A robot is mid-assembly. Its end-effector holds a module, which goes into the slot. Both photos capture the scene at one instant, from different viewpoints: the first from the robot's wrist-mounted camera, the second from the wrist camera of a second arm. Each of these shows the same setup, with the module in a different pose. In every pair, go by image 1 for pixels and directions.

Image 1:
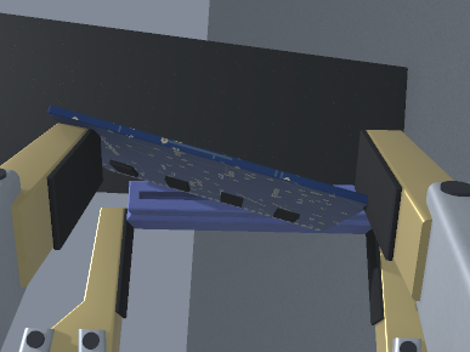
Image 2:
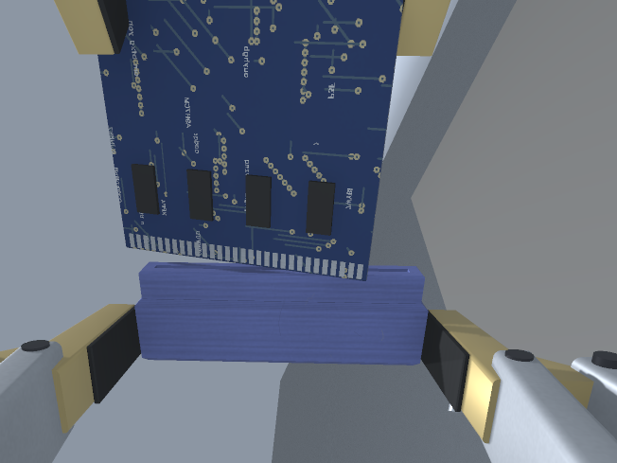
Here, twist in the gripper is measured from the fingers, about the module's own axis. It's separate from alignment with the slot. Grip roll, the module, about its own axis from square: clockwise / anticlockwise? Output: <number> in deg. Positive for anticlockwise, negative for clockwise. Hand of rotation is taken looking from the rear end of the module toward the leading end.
-14.3
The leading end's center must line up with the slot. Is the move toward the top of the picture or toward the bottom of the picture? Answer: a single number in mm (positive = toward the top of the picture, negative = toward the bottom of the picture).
0
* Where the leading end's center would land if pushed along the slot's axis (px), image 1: x=214, y=199
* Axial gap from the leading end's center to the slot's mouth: 2 mm

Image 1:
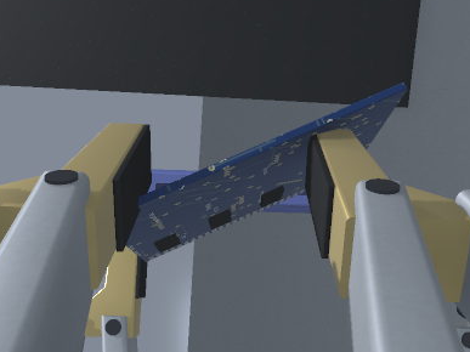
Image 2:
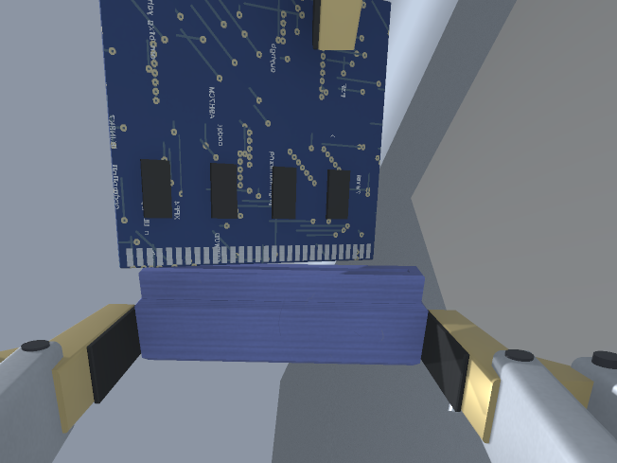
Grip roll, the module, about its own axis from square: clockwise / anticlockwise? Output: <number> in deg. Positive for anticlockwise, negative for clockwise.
26.1
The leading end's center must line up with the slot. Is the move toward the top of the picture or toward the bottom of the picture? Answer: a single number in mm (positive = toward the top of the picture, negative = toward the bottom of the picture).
6
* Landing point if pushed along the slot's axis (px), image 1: x=249, y=213
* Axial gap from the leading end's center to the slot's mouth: 3 mm
